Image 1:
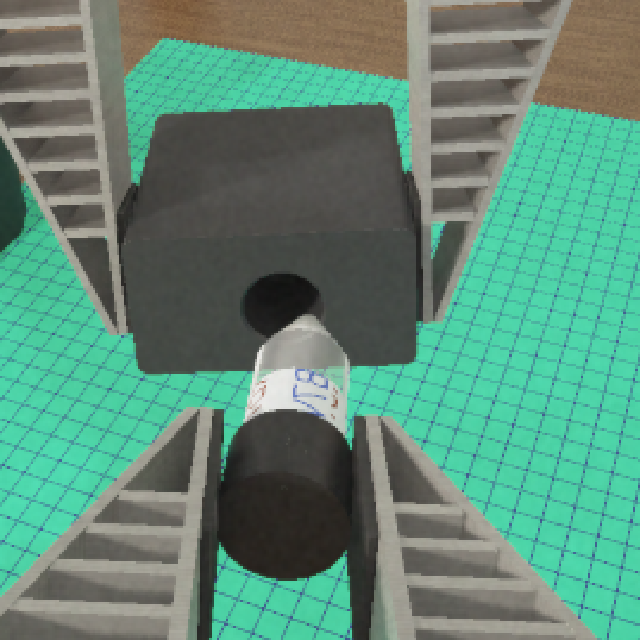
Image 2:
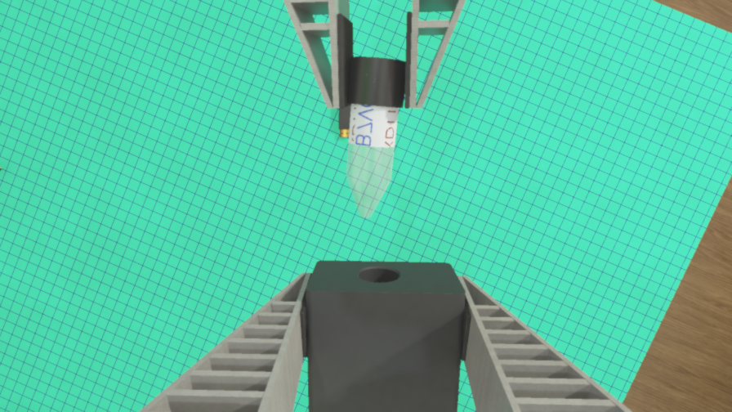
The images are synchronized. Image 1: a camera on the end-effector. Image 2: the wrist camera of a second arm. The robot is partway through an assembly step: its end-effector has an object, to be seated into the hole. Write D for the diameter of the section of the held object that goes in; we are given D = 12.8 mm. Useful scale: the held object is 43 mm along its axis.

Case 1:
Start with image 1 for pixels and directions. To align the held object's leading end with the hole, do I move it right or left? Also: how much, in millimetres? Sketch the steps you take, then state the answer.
Tip at (308, 324), hole at (283, 309)
Gap along the axis ≈ 22.6 mm
Pushed straight in, it lands at (306, 244)
Its miss has a component of 23.4 px right
Scale that way ≈ 6.06 px/mm
Offset = 23.4 / 6.06 = 3.9 mm
So: 3.9 mm left
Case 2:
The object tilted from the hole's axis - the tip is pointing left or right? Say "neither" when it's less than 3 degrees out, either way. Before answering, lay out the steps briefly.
Tip at (308, 324)
30 mm back along its center line: (291, 454)
If it were straight, that would be at (310, 464)
The difference has a component of 19.0 px left
At about 8.22 px/mm, that's 19.0 / 8.22 = 2.3 mm
Its rear end leans asin(2.3 / 30) = 4° that way, so its tip points right
So: Right
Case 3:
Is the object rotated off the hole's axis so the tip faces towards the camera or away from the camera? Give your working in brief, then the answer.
If it were straight, the object would be seen about 34° from end-on
It's seen about 32° from end-on
Its rear end leans 34 - 32 = 2° towards the camera, so its tip points away from the camera
So: Away
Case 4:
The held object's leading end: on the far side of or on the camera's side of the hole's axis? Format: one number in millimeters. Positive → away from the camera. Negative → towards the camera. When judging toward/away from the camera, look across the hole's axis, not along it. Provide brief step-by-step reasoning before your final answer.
Image 1: tip at (308, 324), hole at (283, 309)
Image 2: tip at (365, 216), hole at (378, 274)
Let g be the gap along the axis, d the offset away from image 1's camera, and s the offset to the right in image 1
s ≈ 3.9 mm
In image 1 it looks 2.1 mm out along the axis: 0.56 g + 0.83 d - 0.01 s = 2.1
In image 2 it looks 16.5 mm out along the axis: 0.93 g + 0.37 d + 0.01 s = 16.5
Solving: g = 22.8 mm, d = -12.8 mm
So: -12.8
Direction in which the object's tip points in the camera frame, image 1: [0.10, -0.41, 0.91]
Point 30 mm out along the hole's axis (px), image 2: (380, 184)
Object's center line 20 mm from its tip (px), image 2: (371, 147)
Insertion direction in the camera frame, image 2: [-0.01, 0.98, 0.21]
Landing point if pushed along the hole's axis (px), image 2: (364, 288)
